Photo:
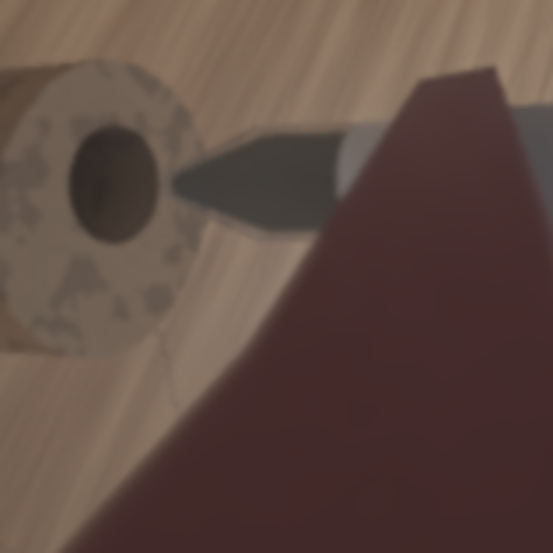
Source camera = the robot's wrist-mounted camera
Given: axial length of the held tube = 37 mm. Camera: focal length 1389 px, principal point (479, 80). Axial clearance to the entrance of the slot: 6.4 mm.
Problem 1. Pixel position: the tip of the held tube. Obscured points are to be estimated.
(170, 184)
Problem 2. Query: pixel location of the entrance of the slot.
(115, 184)
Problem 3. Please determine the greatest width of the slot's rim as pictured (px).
120 px
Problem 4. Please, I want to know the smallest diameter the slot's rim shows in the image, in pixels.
91 px
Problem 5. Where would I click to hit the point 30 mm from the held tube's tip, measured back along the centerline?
(507, 178)
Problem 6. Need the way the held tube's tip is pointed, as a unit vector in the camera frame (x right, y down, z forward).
[-0.94, 0.04, 0.33]
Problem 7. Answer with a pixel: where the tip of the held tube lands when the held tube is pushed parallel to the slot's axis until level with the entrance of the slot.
(117, 186)
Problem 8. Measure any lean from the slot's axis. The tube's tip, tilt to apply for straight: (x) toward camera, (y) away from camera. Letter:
y
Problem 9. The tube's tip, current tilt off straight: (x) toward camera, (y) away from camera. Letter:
x
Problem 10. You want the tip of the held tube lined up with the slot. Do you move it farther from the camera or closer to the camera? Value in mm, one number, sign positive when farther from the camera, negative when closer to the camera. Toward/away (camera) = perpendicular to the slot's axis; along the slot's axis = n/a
-0.3
